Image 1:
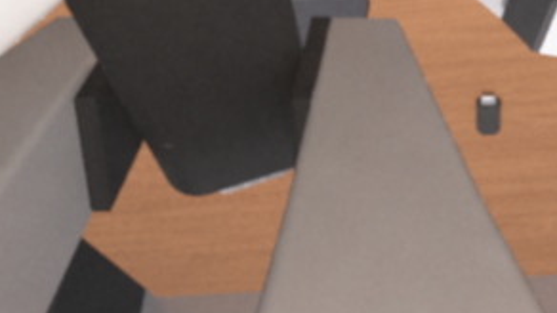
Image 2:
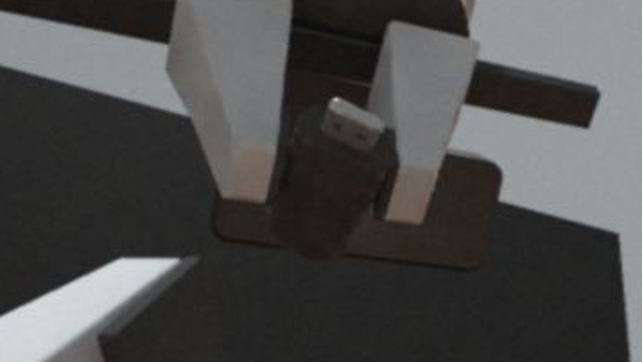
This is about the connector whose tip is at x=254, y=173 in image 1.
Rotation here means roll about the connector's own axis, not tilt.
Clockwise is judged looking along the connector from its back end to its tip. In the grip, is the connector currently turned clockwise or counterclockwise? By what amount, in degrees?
19 deg counterclockwise
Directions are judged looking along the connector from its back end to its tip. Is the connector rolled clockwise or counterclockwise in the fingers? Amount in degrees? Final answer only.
19 deg counterclockwise
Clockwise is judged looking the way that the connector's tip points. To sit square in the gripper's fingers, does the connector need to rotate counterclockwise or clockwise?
clockwise
